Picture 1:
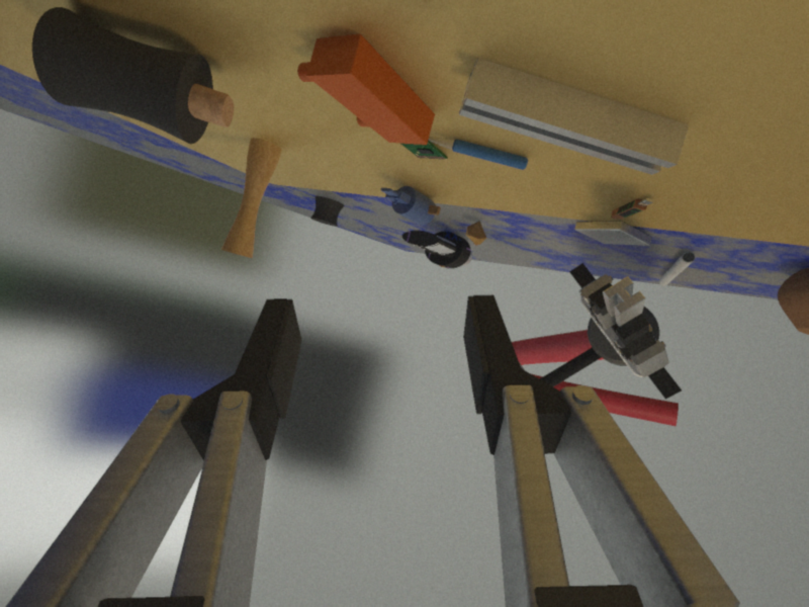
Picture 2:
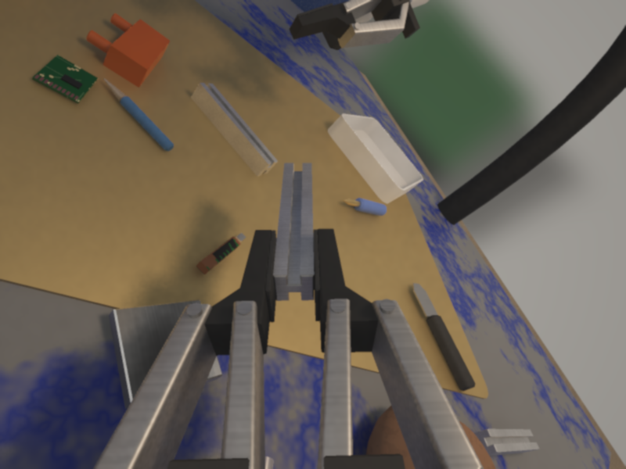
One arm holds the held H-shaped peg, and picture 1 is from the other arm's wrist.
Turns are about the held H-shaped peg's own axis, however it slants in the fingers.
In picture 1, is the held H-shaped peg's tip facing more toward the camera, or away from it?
toward
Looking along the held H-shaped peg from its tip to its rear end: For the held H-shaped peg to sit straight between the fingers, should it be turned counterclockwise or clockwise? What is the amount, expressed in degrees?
0°
